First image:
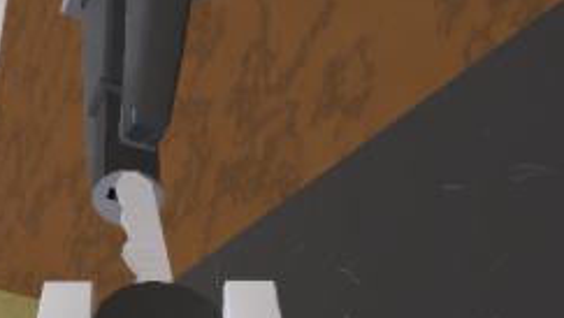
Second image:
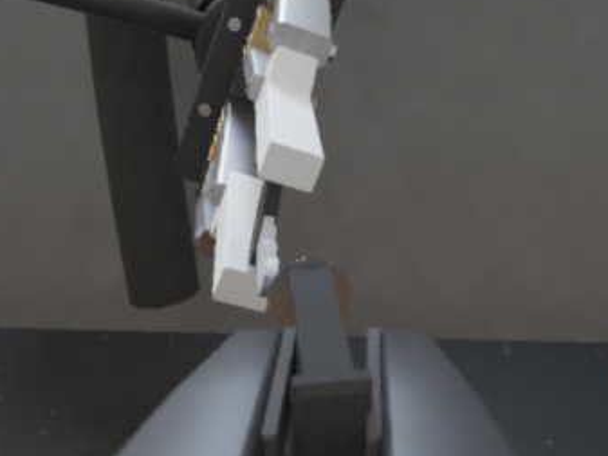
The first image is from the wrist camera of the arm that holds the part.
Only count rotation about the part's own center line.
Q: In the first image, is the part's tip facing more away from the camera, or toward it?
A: away
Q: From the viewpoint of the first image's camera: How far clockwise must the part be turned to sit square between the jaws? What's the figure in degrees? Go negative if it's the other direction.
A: -7
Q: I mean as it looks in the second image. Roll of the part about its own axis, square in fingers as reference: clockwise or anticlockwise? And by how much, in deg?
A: anticlockwise, 7 deg
